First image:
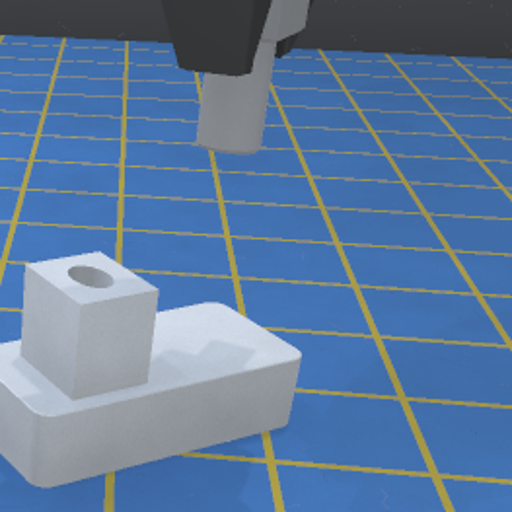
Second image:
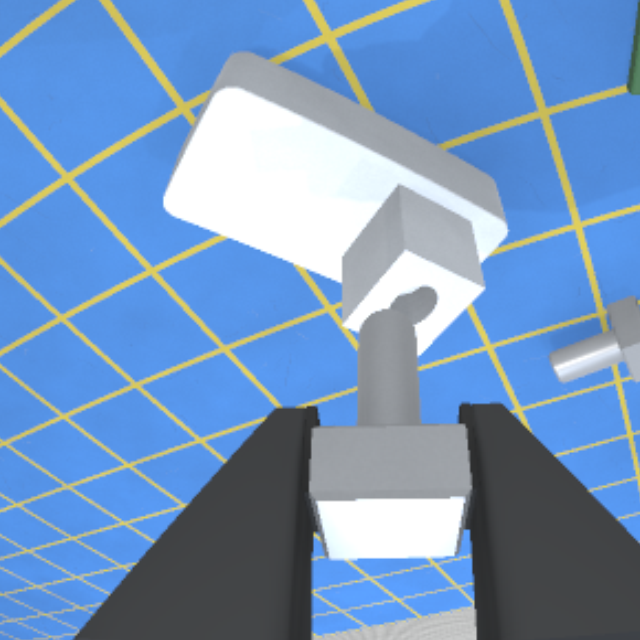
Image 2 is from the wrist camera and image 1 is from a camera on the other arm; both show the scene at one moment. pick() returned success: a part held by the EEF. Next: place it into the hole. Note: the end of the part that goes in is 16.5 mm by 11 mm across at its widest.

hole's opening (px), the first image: (90, 276)
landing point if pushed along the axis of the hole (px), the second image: (380, 213)
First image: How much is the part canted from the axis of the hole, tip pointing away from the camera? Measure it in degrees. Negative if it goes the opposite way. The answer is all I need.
-2
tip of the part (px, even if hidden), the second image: (387, 335)
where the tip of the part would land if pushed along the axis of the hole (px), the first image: (206, 291)
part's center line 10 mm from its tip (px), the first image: (232, 108)
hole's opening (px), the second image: (412, 307)
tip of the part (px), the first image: (227, 149)
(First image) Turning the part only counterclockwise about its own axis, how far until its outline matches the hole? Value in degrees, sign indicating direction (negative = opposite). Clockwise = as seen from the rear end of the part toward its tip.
-33
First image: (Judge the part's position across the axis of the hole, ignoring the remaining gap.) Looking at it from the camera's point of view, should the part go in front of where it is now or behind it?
behind
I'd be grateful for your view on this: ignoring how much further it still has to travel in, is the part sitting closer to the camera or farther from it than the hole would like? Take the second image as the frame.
closer
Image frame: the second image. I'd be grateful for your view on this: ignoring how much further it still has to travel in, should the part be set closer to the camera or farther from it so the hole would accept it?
farther
